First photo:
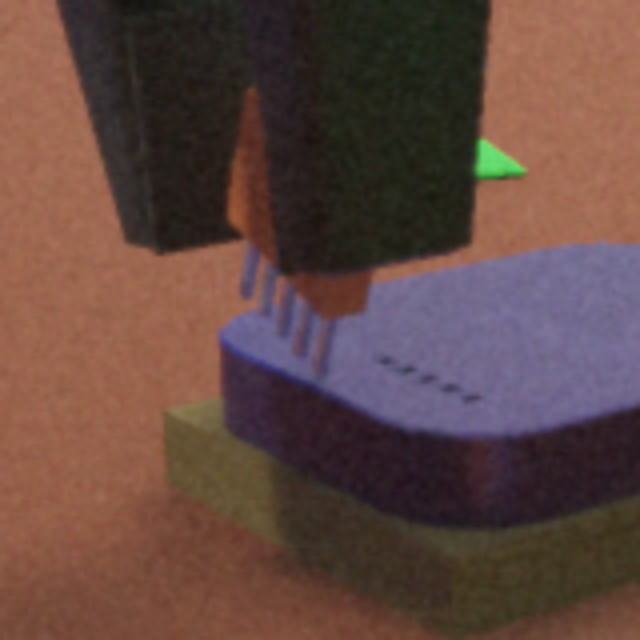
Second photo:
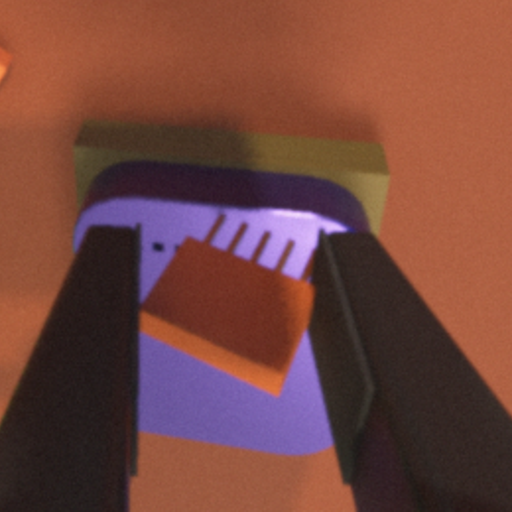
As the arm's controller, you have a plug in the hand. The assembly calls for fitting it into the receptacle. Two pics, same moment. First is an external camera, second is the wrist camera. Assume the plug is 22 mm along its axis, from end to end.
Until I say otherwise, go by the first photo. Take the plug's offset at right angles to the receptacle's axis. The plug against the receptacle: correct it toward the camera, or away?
toward the camera
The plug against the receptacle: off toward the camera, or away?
away
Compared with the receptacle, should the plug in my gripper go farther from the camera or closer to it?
It should go closer to the camera.
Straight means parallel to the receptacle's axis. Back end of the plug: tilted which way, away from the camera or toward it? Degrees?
Toward the camera, 16°
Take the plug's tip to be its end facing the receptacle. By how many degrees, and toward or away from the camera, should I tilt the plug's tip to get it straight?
16 degrees, toward the camera.
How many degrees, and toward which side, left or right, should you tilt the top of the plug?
11 degrees, left
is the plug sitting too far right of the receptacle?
no
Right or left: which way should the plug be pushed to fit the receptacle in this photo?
It should be pushed to the right.
